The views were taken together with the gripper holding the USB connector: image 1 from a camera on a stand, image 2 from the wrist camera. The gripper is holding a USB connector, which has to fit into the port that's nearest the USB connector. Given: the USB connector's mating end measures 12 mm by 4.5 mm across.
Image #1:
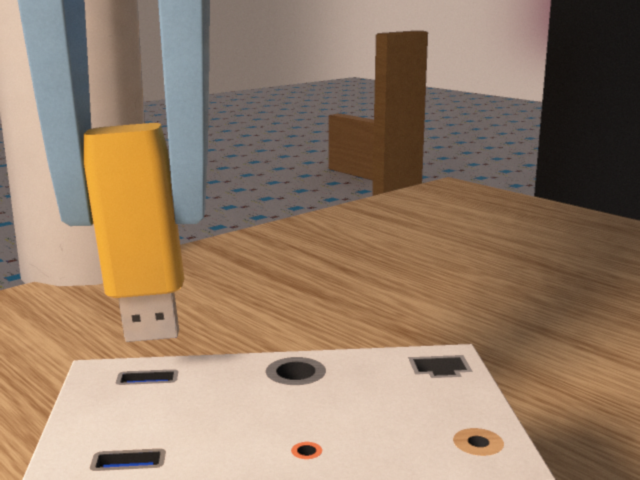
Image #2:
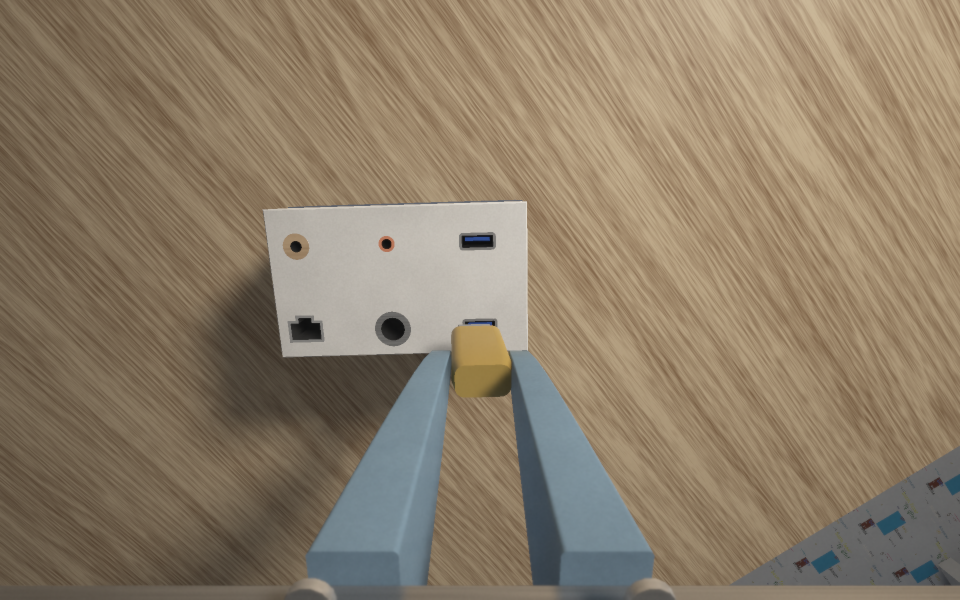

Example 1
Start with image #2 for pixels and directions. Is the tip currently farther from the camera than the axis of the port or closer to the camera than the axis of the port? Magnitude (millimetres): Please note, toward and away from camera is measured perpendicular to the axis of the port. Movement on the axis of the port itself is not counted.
Closer, 2 mm

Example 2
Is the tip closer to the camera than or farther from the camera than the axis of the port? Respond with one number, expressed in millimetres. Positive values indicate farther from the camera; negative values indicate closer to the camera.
-2

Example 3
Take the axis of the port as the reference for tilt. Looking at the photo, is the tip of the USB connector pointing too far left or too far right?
It's pointing too far left.

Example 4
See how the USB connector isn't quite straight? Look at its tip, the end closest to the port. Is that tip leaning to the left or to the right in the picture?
Left

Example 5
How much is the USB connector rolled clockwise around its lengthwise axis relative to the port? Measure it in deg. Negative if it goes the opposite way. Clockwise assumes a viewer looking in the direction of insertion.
2
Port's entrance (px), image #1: [147, 377]
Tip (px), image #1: [152, 336]
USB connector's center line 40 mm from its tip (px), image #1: [128, 166]
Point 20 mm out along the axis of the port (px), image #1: [141, 299]
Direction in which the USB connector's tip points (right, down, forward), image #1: [0.07, 0.95, 0.31]
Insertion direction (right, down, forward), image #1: [0.00, 0.95, 0.32]
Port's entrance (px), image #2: [480, 326]
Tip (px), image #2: [474, 329]
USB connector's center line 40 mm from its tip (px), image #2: [481, 369]
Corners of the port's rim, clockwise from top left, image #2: [464, 321], [495, 320], [495, 331], [465, 332]
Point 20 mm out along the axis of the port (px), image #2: [479, 342]
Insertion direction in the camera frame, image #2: [0.00, -0.22, 0.98]
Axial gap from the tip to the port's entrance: 12 mm
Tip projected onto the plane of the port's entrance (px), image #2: [474, 321]
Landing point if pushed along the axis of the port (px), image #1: [155, 381]
